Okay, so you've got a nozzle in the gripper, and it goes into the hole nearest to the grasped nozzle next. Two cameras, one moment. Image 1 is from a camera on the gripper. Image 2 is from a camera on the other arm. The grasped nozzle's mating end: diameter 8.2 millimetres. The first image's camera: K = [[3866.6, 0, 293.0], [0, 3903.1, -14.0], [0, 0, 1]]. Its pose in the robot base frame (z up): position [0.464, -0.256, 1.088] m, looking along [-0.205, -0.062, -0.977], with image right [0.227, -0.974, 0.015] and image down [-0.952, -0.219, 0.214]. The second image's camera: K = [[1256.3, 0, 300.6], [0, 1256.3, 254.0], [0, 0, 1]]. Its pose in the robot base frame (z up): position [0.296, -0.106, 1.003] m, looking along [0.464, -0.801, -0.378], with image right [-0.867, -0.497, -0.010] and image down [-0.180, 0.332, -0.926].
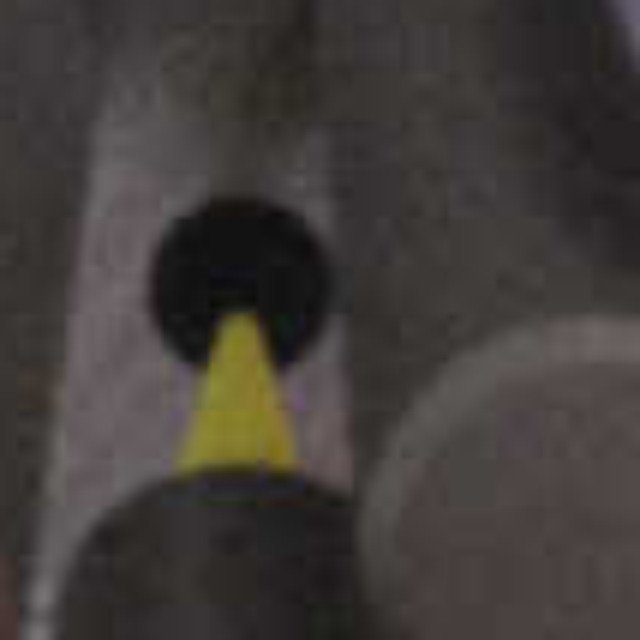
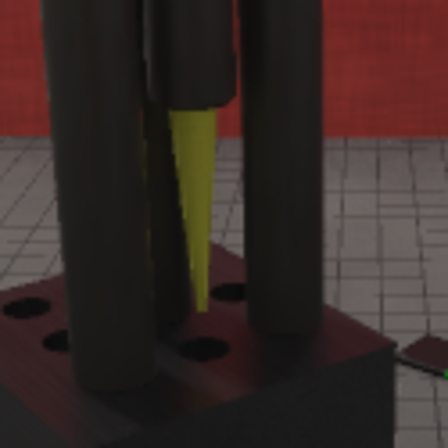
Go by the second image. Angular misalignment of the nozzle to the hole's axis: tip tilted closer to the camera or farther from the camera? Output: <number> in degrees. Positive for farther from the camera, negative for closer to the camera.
0.1
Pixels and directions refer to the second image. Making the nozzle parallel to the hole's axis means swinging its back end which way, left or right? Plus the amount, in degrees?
0.1° left
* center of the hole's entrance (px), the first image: (241, 289)
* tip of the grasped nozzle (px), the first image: (239, 331)
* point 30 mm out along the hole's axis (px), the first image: (242, 499)
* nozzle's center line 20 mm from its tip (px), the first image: (239, 476)
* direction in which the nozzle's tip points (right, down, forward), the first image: [-0.01, -0.22, 0.98]
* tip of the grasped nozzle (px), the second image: (201, 310)
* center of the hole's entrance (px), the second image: (204, 349)
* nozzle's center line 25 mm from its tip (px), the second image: (195, 173)
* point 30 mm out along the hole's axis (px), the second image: (197, 186)
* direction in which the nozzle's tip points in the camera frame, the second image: [0.01, 0.93, 0.38]
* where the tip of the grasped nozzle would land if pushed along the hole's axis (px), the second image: (203, 349)
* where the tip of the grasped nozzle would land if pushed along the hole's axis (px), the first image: (239, 286)
